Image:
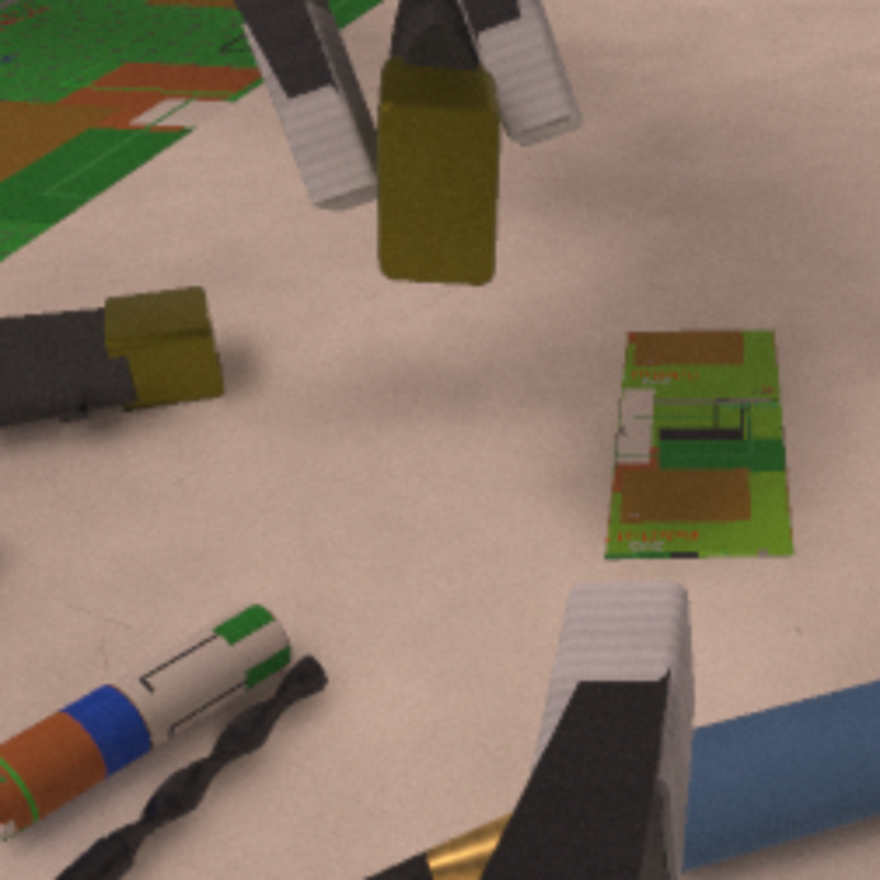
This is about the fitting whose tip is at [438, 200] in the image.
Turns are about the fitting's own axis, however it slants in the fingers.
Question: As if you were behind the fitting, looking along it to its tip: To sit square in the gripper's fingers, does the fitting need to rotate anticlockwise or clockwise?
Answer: clockwise
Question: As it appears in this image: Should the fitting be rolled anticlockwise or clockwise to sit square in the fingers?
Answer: anticlockwise
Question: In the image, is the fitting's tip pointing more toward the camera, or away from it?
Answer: toward
